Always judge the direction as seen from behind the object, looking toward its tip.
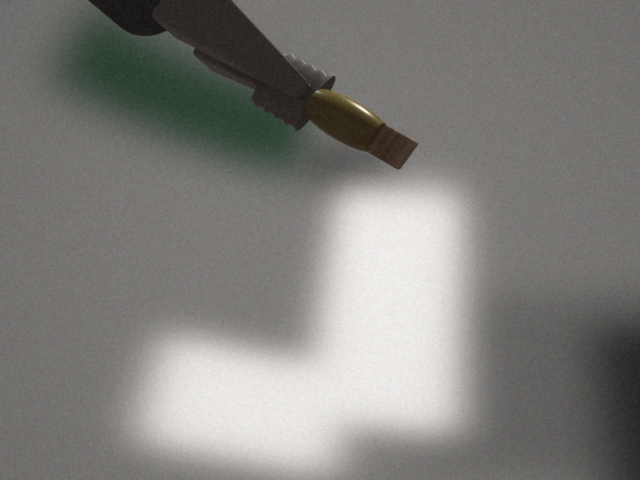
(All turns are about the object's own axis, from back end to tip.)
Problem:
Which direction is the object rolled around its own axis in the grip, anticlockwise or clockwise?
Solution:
anticlockwise
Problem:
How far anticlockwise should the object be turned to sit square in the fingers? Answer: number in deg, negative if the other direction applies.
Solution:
-5
